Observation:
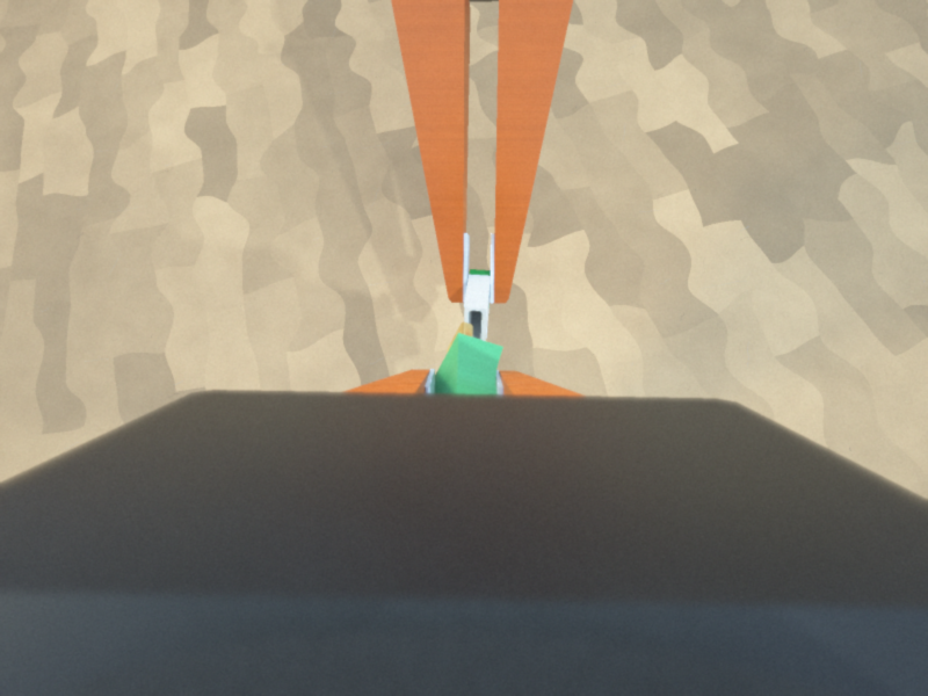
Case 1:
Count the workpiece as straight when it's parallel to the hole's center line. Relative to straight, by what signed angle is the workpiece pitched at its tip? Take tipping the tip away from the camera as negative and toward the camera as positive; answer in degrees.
+2.4°
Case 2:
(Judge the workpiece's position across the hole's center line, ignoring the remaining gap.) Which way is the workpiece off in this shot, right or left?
It's off to the left.
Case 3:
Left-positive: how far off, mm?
5 mm
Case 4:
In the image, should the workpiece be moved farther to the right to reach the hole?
Yes
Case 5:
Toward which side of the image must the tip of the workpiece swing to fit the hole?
Right
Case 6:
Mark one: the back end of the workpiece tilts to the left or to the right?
right
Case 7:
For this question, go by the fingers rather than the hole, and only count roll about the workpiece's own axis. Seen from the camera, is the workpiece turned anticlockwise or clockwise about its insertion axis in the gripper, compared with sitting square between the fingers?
Clockwise
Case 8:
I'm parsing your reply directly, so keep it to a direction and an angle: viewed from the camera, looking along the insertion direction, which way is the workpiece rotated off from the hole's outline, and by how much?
clockwise 21.8°
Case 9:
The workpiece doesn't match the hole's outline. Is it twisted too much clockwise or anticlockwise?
clockwise
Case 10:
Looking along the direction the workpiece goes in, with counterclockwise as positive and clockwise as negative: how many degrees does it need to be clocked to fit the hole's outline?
21.8°
